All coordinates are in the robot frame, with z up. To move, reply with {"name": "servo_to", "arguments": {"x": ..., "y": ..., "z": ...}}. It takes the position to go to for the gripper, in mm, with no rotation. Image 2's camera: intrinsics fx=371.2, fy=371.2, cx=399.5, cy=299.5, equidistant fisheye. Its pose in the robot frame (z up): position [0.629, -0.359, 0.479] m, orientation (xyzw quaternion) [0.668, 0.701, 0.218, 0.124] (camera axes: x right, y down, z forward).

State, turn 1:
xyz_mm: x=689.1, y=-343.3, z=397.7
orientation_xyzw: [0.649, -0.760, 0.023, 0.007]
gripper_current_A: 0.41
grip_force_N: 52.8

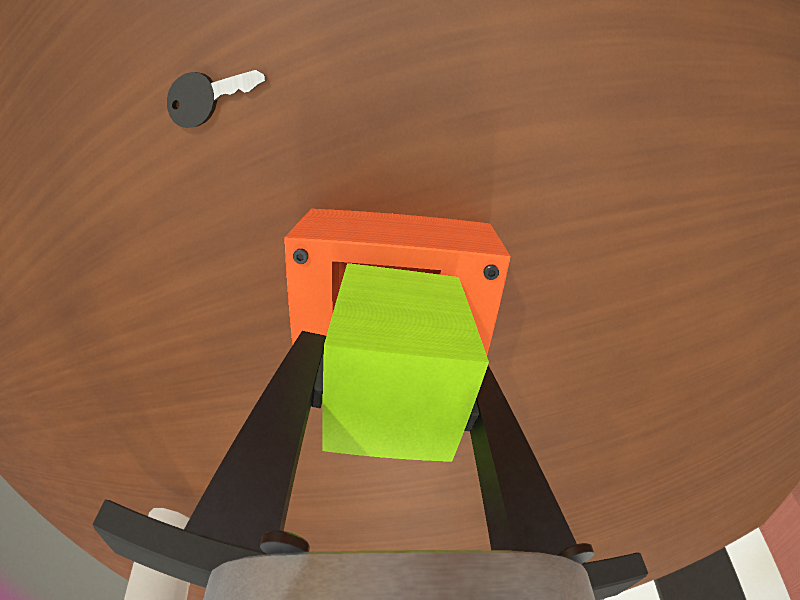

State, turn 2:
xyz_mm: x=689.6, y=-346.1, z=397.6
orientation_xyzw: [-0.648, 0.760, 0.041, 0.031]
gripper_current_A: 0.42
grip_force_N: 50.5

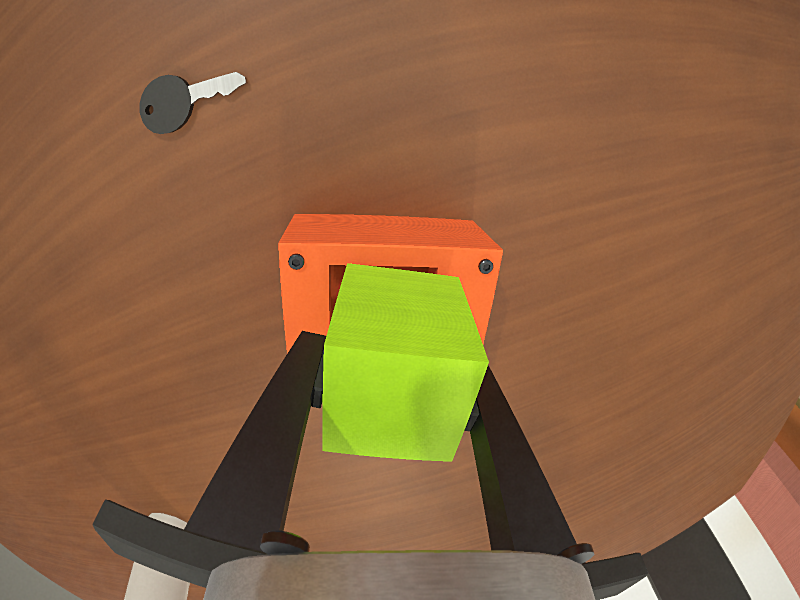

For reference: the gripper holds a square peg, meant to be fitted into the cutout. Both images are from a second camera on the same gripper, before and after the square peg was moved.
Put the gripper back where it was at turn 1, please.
{"name": "servo_to", "arguments": {"x": 689.1, "y": -343.3, "z": 397.7}}
